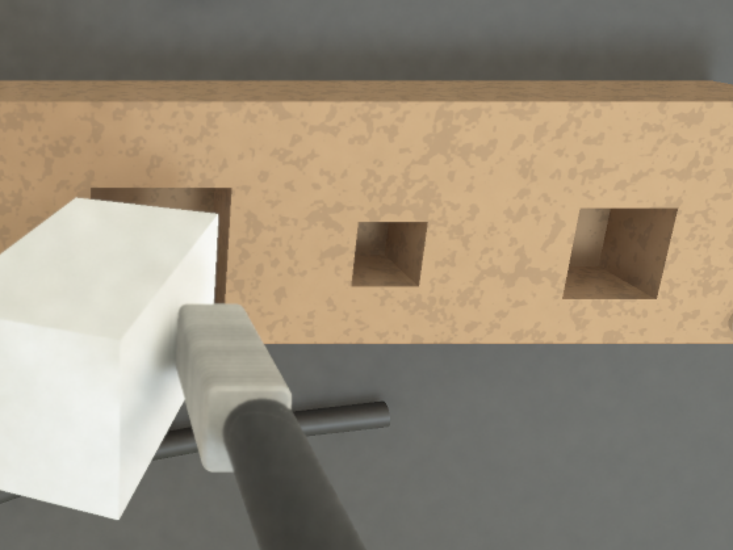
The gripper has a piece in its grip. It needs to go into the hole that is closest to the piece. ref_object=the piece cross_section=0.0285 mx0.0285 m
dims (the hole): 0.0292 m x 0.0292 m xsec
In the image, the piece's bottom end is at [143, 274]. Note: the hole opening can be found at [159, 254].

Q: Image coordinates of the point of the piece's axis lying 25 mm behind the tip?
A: [98, 326]

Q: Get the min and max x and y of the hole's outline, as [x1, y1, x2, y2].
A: [89, 187, 231, 318]

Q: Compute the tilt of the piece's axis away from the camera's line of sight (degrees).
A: 28

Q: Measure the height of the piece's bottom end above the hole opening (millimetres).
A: 13.3

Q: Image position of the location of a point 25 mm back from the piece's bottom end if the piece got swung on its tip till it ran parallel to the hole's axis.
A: [154, 325]

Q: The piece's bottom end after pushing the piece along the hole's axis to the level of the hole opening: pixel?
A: [138, 252]

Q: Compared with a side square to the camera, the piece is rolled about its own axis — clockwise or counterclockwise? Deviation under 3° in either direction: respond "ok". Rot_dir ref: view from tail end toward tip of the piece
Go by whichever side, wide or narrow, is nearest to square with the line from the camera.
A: counterclockwise

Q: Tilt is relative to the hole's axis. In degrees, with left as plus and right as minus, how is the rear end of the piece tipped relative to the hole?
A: +22°

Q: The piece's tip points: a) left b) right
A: b

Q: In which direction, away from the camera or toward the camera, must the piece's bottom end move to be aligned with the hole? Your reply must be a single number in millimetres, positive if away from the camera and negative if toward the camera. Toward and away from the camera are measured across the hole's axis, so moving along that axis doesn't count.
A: 1.6

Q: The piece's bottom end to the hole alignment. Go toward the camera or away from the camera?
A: away

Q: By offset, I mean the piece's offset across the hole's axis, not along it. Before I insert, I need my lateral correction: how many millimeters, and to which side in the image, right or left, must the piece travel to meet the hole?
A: 4.0 mm, right

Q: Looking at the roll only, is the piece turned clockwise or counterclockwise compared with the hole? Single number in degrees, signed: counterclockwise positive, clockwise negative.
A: 0
